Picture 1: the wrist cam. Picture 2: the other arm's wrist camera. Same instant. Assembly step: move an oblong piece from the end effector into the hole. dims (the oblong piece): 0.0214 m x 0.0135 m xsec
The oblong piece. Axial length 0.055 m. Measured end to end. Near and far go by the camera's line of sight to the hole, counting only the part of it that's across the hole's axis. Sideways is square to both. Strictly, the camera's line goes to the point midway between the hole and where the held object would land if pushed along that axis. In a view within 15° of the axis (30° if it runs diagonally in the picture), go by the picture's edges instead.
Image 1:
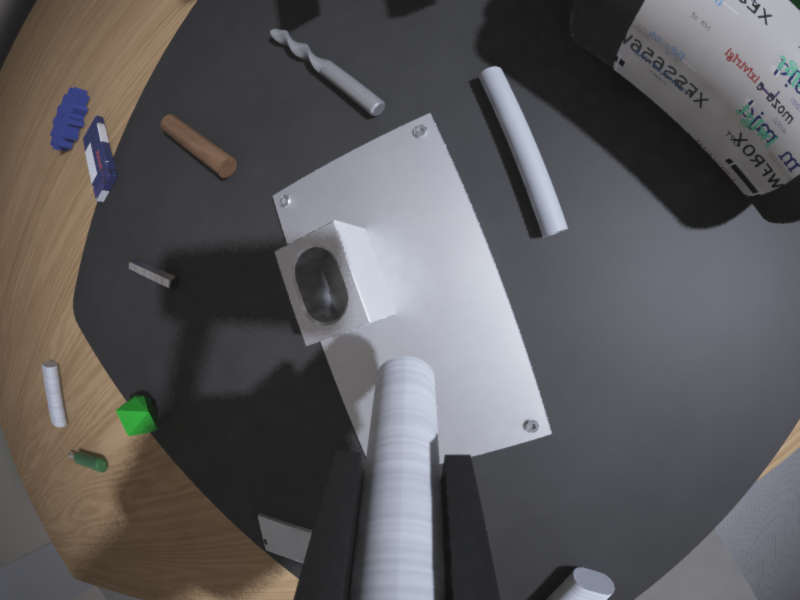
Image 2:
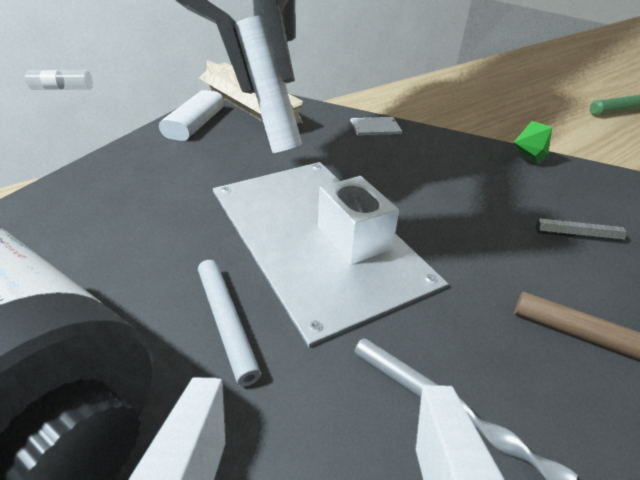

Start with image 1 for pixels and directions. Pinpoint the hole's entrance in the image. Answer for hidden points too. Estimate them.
(318, 284)
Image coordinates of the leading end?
(404, 392)
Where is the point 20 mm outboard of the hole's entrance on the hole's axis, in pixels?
(277, 287)
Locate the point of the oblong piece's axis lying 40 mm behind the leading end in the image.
(399, 550)
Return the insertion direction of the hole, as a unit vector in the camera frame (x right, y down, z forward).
[0.29, -0.07, 0.95]
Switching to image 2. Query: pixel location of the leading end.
(287, 147)
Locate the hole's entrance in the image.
(358, 197)
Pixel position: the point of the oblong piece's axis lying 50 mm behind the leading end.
(255, 34)
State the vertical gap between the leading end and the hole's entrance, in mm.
12.5 mm
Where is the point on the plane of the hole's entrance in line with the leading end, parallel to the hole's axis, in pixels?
(288, 171)
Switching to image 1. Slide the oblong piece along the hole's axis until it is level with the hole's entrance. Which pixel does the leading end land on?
(418, 378)
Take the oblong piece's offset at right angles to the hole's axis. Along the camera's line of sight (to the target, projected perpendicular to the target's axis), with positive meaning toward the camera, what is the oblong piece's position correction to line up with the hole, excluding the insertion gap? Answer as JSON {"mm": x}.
{"mm": -18.1}
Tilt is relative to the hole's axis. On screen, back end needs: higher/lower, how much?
Higher, 28°
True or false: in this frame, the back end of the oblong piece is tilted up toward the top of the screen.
False
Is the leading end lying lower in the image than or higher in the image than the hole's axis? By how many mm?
Lower, 34.0 mm
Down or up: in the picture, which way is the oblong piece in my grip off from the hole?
down
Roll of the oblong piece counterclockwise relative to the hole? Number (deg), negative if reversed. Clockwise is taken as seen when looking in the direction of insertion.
-26
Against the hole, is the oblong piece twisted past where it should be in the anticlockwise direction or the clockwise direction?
clockwise
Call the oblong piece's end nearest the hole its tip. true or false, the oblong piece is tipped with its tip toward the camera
false
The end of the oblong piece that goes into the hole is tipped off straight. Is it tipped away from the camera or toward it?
away
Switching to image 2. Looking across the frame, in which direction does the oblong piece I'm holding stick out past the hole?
To the left.
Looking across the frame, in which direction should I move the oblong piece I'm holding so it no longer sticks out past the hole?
To the right.
